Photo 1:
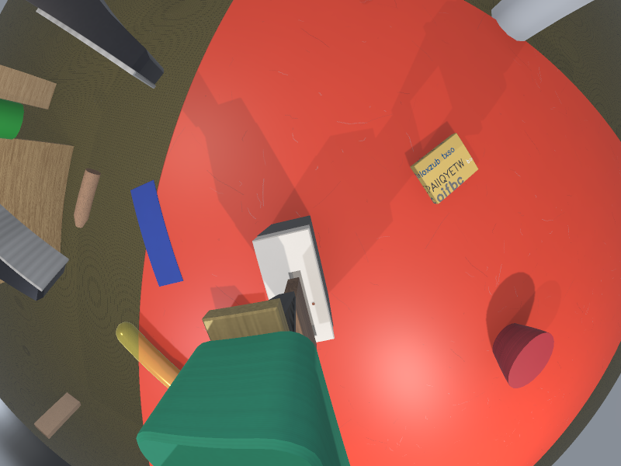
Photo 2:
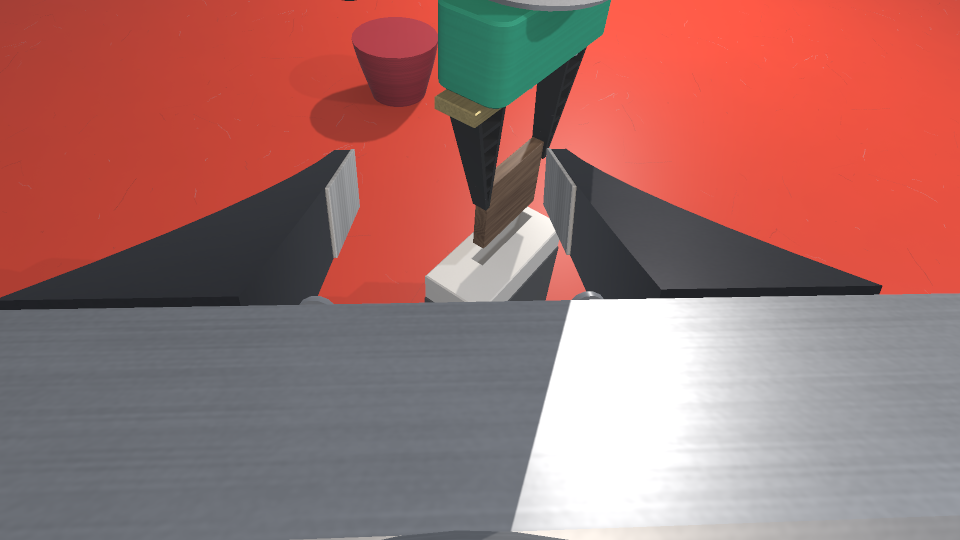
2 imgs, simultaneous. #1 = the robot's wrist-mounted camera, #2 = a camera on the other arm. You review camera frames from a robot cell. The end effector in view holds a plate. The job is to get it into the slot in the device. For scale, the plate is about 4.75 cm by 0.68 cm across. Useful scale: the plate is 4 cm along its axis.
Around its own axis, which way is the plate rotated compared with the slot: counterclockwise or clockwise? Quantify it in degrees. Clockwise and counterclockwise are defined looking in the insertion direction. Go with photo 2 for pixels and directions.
0 degrees
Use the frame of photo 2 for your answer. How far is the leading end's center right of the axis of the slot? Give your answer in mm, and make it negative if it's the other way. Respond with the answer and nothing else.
-0.1
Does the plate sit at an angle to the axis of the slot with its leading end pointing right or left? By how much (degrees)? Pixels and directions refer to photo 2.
0 degrees
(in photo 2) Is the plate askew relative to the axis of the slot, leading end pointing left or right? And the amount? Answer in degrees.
0 degrees
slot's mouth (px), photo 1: (303, 305)
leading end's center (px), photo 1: (302, 313)
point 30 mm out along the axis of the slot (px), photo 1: (301, 328)
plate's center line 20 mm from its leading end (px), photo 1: (301, 329)
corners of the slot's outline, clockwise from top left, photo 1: (288, 272), (300, 270), (316, 335), (306, 337)
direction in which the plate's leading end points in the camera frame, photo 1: [0.01, -0.15, 0.99]
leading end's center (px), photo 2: (504, 221)
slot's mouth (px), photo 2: (502, 236)
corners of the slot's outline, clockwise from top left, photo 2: (471, 258), (521, 210), (531, 216), (482, 265)
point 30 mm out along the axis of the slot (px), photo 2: (507, 196)
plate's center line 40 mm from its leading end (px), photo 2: (511, 162)
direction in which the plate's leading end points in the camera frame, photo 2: [-0.05, 0.66, 0.75]
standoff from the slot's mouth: 11.9 mm
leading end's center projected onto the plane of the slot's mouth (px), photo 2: (502, 236)
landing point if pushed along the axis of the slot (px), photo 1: (303, 305)
